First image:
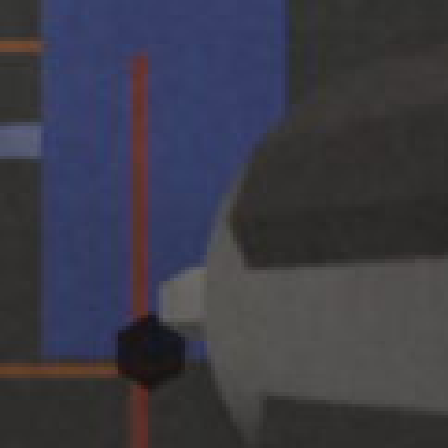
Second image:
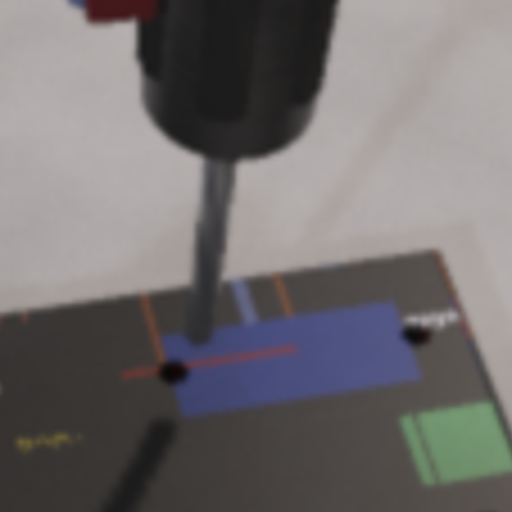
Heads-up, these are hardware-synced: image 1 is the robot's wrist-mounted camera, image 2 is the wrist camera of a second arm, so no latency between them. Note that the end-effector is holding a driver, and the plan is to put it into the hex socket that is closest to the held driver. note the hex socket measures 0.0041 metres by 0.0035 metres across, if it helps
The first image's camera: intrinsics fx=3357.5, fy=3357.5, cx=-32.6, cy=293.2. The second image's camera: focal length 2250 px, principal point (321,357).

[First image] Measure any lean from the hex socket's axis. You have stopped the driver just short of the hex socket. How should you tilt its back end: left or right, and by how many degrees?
Left, 9°

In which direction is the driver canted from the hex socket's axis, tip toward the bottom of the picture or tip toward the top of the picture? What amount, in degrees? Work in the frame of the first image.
0°

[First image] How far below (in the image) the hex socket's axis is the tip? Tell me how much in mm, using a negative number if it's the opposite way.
-2

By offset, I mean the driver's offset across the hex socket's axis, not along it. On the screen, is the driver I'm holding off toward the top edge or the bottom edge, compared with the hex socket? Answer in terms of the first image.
top
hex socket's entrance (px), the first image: (151,352)
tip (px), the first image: (190,304)
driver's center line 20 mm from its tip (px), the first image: (285,302)
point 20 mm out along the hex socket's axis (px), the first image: (167,360)
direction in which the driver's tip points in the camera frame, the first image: [-0.13, 0.01, 0.99]
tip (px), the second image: (198,335)
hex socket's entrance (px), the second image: (173,372)
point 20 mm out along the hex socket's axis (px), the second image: (176,255)
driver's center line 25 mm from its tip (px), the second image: (214,207)
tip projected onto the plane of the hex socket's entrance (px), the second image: (197,379)
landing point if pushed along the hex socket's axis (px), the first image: (183,303)

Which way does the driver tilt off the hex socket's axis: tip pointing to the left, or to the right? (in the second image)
left

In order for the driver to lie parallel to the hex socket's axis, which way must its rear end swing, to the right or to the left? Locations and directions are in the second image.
left

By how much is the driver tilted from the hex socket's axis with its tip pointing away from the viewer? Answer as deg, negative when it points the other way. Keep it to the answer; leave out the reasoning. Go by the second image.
9

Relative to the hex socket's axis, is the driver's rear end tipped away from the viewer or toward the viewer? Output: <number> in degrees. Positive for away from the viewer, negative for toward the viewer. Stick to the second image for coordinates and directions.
-9
